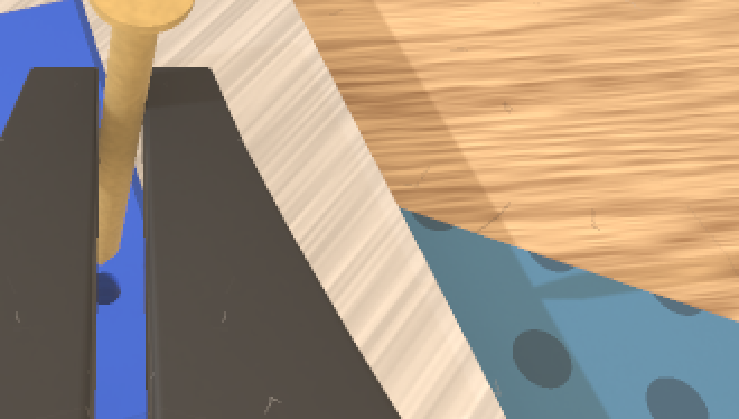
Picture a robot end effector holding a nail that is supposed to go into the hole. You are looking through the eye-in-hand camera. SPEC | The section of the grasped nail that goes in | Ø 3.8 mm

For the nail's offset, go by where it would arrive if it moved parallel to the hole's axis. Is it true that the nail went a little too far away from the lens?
Yes
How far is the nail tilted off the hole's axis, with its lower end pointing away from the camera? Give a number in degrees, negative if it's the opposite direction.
+1
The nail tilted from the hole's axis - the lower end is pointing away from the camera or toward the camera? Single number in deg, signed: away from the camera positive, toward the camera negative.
+1
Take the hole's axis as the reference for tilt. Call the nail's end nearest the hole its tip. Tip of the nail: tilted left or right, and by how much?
Left by 4°
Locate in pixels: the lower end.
(100, 262)
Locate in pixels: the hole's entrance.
(104, 288)
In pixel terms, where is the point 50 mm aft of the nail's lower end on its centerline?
(136, 20)
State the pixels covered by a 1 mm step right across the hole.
8.1
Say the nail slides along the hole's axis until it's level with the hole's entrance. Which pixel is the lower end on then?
(101, 273)
